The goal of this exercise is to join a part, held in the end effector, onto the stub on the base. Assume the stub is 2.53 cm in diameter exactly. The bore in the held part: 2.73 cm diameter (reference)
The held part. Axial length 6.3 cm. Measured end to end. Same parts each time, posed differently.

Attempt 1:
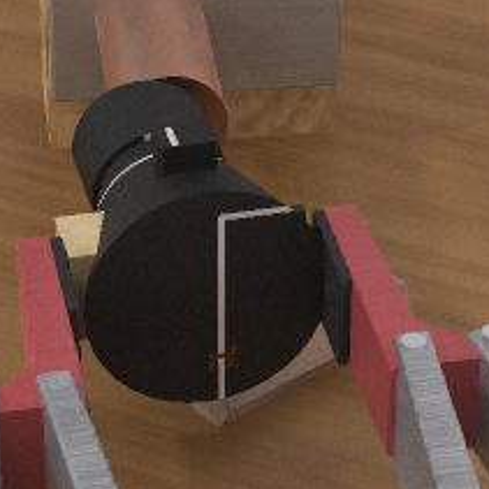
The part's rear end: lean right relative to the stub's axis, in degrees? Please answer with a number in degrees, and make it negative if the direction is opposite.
7
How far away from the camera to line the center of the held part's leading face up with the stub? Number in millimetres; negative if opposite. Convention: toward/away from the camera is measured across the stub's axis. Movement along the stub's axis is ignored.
-0.4
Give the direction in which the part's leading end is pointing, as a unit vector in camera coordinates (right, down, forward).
[-0.20, -0.50, 0.84]

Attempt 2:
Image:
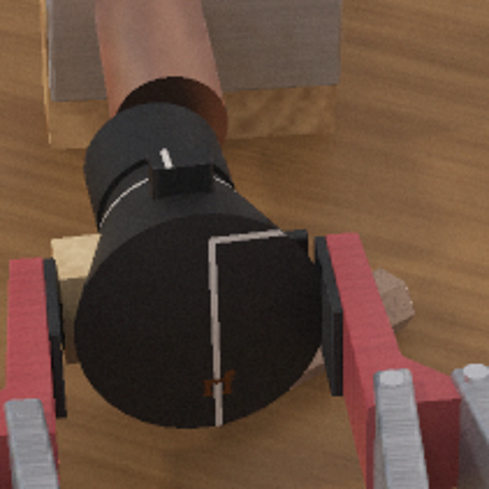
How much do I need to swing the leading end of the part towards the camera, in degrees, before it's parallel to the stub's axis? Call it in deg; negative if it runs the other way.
2
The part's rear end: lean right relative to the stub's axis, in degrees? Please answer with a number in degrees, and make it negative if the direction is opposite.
3
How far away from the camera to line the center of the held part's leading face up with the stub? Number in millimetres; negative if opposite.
-2.1
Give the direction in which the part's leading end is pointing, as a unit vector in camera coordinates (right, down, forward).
[-0.13, -0.49, 0.86]

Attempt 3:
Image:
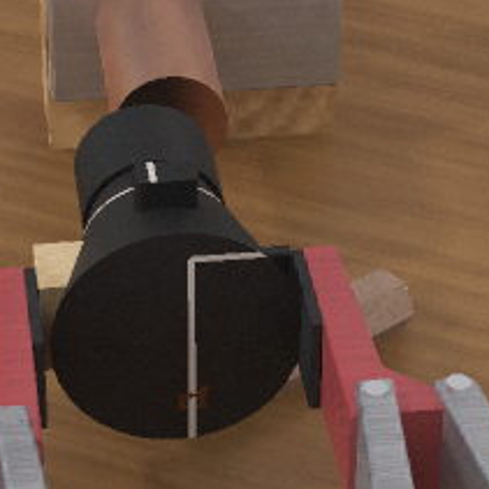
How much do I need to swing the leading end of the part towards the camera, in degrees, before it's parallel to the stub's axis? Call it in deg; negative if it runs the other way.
-1
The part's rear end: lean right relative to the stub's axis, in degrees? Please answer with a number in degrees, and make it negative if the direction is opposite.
1
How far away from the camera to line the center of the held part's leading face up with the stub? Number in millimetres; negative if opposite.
-0.7
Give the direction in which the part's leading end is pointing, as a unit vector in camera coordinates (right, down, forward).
[-0.09, -0.54, 0.84]

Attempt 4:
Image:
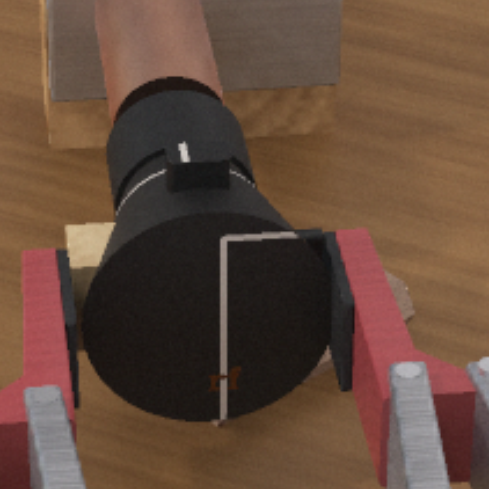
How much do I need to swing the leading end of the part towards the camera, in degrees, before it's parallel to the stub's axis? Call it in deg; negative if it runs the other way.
0
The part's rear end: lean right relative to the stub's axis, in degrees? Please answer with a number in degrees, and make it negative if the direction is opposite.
0
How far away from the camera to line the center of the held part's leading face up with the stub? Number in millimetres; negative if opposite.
0.0
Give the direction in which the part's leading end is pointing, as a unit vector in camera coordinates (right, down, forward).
[-0.08, -0.53, 0.85]

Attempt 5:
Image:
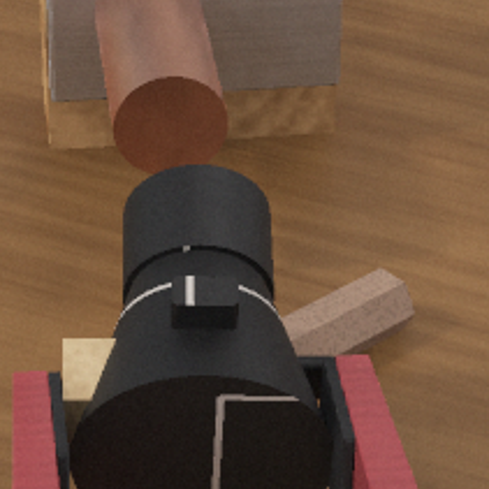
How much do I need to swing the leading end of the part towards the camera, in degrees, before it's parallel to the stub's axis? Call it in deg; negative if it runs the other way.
-12
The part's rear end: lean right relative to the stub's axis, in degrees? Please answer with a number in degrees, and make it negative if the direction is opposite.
-7
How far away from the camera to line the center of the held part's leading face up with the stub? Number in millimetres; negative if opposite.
3.6
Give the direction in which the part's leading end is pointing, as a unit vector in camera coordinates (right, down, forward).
[0.01, -0.71, 0.70]

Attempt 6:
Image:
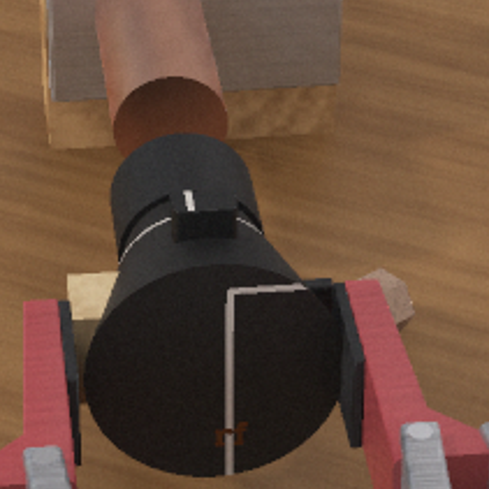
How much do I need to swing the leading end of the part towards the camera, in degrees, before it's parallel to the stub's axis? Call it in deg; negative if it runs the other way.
0
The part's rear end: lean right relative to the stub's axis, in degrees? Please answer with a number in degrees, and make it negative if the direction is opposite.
0
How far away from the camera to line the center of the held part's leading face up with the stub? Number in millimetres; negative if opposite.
-0.2
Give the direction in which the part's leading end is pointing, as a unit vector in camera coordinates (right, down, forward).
[-0.07, -0.53, 0.85]

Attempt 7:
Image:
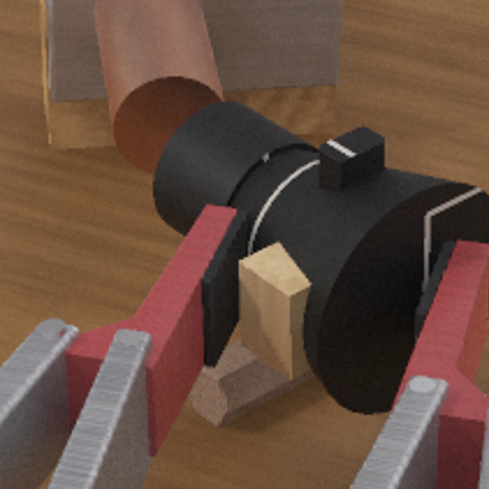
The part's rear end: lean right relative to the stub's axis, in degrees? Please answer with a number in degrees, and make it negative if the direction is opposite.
32
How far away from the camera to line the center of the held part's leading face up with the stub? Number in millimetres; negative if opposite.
3.0
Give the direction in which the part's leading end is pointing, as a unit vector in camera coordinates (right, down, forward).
[-0.60, -0.41, 0.69]
